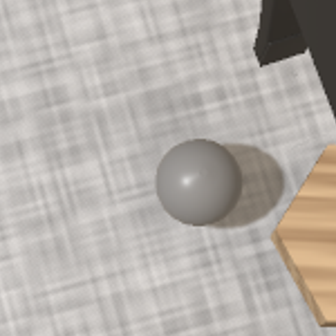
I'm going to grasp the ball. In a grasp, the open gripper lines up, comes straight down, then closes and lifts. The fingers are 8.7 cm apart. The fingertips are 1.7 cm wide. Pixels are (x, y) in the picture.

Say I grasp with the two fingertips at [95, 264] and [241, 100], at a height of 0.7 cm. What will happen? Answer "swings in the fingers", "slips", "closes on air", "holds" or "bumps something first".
holds
